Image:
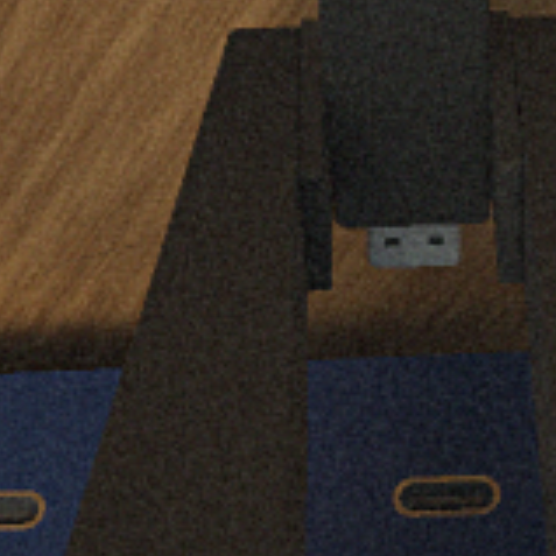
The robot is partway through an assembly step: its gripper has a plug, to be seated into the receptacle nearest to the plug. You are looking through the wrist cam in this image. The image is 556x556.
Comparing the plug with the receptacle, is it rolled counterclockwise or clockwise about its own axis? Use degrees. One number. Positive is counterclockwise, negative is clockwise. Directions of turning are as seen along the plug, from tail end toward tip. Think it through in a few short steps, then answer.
Across its tip, its midline runs from [367, 260] to [462, 256]
Matched to the receptacle, that would run from [367, 258] to [462, 258]
So it's rolled about 3° counterclockwise
Final answer: 3

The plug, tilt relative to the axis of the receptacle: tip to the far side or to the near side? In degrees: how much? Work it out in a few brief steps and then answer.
Tip at [414, 258]
20 mm back along its center line: [407, 81]
If it were straight, that would be at [386, 106]
The difference has a component of 23.2 px to the far side
At about 9.47 px/mm, that's 23.2 / 9.47 = 2.4 mm
Its tail end leans asin(2.4 / 20) = 7° that way, so its tip points to the near side
Final answer: near side, 7°

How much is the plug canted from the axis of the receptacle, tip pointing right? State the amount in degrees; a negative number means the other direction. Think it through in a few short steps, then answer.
Tip at [414, 258]
20 mm back along its center line: [407, 81]
If it were straight, that would be at [386, 106]
The difference has a component of 25.1 px right
At about 12.66 px/mm, that's 25.1 / 12.66 = 2.0 mm
Its tail end leans asin(2.0 / 20) = 6° that way, so its tip points left
Final answer: -6

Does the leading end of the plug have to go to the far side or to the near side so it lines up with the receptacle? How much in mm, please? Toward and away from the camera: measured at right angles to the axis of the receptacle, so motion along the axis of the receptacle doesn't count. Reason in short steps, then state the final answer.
Tip at [414, 258], receptacle at [446, 496]
Gap along the axis ≈ 25.7 mm
Pushed straight in, it lands at [445, 420]
Its miss has a component of 74.9 px to the far side
Scale that way ≈ 9.35 px/mm
Offset = 74.9 / 9.35 = 8.0 mm
Final answer: near side, 8.0 mm
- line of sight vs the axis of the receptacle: 31°
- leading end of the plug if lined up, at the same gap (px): [415, 337]
